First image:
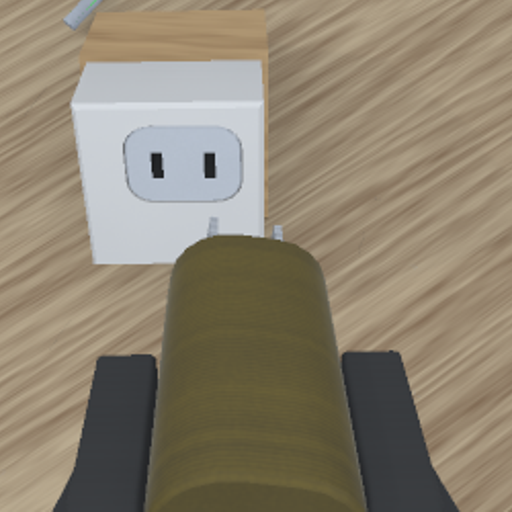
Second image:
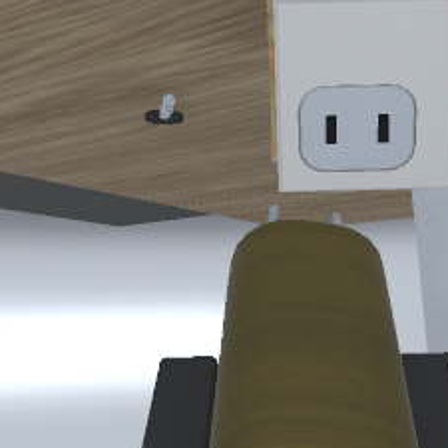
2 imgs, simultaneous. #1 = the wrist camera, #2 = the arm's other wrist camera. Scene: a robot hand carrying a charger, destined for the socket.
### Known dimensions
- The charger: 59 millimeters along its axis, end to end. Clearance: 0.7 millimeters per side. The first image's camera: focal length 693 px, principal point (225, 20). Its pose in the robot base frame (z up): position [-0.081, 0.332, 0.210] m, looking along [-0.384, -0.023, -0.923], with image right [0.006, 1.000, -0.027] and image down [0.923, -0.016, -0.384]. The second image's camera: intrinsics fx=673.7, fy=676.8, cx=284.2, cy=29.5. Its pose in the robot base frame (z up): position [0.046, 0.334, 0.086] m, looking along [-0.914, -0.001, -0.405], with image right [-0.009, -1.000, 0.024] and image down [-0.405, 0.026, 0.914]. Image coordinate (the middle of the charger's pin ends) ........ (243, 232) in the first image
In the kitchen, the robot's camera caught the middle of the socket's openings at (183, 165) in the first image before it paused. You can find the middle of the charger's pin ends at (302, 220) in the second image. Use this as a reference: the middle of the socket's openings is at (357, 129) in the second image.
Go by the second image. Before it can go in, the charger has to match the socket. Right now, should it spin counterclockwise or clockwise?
counterclockwise
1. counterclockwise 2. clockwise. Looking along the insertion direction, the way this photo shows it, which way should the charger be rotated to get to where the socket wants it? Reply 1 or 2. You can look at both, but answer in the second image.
1
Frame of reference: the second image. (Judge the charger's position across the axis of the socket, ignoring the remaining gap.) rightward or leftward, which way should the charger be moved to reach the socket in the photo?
rightward
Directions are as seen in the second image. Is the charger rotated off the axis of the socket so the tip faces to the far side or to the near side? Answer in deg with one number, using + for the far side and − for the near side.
-4
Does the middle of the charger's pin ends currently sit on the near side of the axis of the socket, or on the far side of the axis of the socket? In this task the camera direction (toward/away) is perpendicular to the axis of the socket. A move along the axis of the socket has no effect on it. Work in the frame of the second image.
far side
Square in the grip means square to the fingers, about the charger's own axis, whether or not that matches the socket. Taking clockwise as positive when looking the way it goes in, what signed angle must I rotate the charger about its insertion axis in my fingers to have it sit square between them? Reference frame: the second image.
-10°
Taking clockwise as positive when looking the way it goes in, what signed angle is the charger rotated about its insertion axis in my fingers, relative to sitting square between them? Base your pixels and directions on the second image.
10°
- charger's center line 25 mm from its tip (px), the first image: (246, 331)
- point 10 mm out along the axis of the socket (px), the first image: (180, 192)
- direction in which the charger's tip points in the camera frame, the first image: [0.00, -0.37, 0.93]
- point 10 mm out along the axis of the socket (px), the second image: (362, 148)
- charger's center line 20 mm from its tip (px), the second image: (305, 293)
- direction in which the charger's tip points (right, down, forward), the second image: [0.00, -0.37, 0.93]
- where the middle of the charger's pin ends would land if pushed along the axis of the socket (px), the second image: (298, 152)
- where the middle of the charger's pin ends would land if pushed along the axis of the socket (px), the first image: (242, 144)
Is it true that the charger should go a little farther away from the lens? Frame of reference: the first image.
Yes
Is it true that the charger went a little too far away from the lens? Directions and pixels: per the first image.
No
